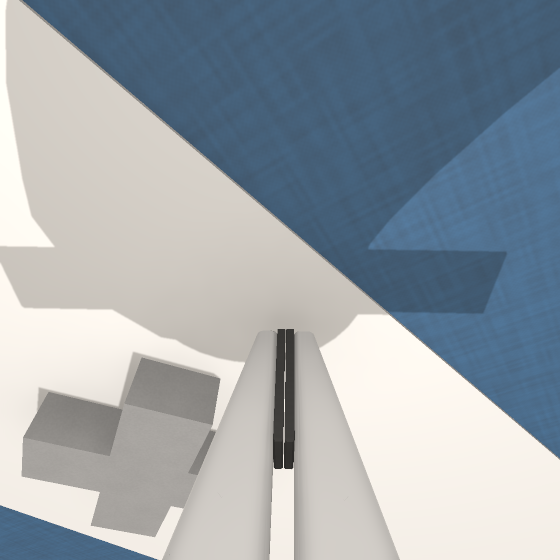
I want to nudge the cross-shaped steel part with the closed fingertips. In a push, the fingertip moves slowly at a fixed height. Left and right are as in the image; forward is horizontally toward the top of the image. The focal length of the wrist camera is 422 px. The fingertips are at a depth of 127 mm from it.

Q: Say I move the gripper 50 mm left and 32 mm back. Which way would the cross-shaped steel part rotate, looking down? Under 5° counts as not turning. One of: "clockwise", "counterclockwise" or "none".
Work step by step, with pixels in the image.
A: The push goes from (285, 343) to (140, 405).
In the image, it goes mostly left.
The center of mass is at (149, 459). Projected to the push's height, it's at (150, 454).
The push's line passes above the center of mass.
Pushing left, above the center of mass, turns it counterclockwise.
Answer: counterclockwise

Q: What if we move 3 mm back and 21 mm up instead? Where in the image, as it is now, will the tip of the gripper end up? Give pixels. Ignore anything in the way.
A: (284, 410)

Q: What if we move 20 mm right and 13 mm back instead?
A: (347, 374)

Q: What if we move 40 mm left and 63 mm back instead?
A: (182, 454)

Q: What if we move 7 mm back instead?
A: (285, 358)
